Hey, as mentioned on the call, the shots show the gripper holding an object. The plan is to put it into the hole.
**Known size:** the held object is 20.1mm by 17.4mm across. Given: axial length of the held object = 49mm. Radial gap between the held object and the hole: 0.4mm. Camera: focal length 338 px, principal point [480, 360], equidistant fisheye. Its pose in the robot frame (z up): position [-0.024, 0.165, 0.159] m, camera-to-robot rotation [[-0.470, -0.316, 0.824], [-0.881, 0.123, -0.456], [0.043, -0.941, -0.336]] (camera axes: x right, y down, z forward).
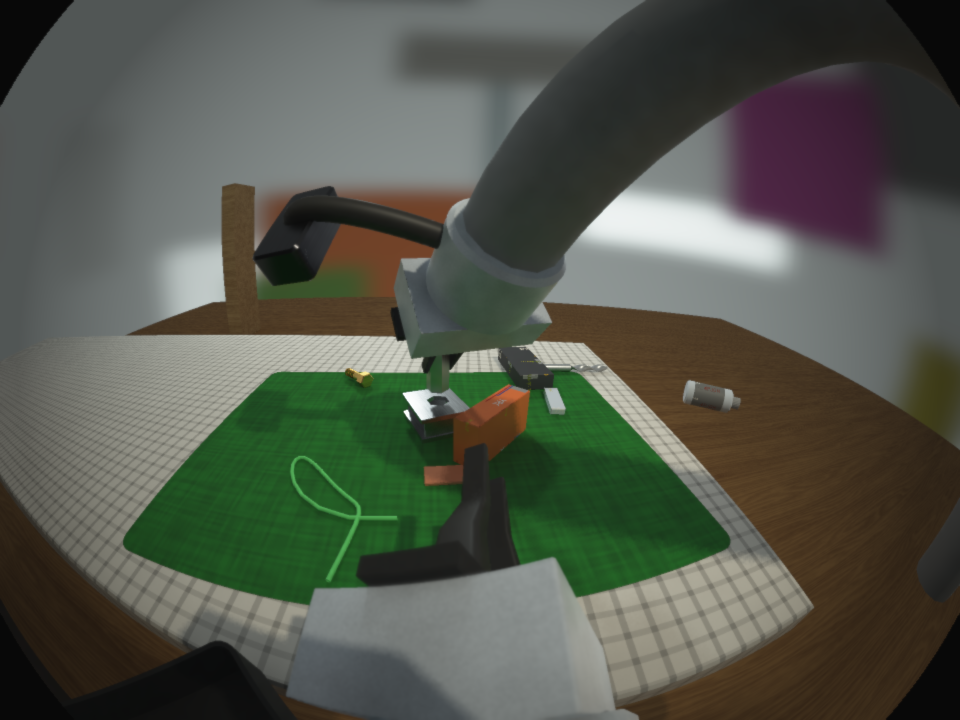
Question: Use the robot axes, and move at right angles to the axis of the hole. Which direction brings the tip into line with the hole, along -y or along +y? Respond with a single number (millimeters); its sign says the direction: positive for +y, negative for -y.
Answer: 0.1

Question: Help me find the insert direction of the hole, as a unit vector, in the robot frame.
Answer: [0.00, 0.00, -1.00]

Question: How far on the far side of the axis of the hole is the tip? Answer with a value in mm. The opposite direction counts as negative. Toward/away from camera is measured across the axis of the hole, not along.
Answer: 0.0

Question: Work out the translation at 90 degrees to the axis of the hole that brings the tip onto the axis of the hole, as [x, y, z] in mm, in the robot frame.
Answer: [0.0, 0.1, 0.0]

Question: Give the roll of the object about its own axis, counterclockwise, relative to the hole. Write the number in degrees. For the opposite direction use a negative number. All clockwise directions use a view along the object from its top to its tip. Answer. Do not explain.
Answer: 0

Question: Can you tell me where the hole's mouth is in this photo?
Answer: [437, 400]

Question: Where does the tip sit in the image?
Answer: [437, 389]

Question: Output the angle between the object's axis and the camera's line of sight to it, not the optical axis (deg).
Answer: 65°

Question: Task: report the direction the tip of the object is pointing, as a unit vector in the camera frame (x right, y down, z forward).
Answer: [-0.04, 0.94, 0.34]

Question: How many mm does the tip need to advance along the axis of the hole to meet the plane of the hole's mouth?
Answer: 10.8 mm

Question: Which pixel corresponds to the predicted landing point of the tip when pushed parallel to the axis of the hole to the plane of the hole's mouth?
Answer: [438, 400]
